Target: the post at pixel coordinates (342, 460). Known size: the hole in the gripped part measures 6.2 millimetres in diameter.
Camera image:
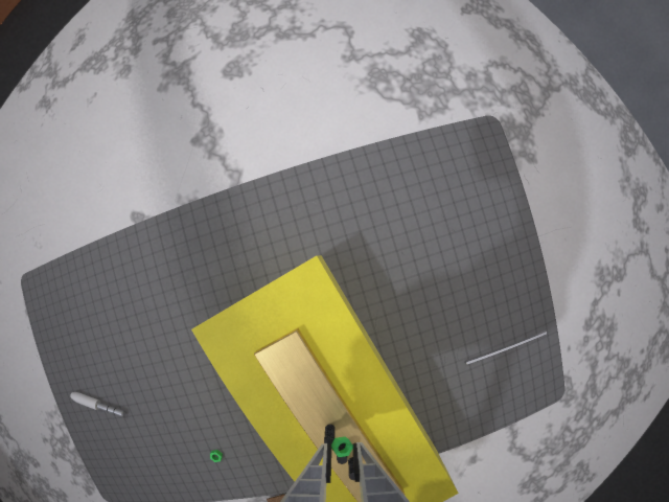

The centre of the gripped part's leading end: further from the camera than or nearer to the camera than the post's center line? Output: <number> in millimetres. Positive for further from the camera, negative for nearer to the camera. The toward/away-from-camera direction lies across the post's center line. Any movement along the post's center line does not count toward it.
-11.2

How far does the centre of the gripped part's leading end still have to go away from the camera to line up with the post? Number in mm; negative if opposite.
+11.2
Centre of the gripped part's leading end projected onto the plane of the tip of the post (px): [340, 443]
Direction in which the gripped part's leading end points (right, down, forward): [-0.32, 0.21, 0.92]
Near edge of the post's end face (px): [342, 456]
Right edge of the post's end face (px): [347, 460]
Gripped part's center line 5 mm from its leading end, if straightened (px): [340, 450]
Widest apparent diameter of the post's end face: 11 px
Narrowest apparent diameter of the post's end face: 8 px
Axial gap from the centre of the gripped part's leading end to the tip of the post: 2.0 mm

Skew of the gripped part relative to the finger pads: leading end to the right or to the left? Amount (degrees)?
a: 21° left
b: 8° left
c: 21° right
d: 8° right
a

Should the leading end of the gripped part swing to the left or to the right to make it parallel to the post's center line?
Right

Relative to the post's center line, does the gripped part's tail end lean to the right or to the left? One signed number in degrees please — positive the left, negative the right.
-21
